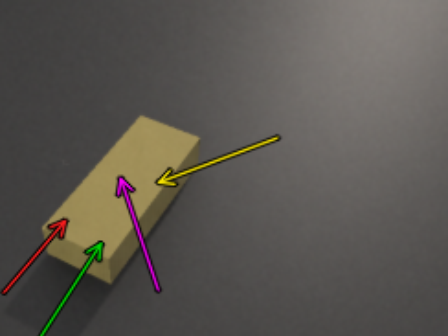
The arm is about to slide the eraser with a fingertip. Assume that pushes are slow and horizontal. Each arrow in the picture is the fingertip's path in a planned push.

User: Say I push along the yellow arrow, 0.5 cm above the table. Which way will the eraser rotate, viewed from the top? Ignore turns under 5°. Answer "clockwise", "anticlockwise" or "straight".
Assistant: anticlockwise
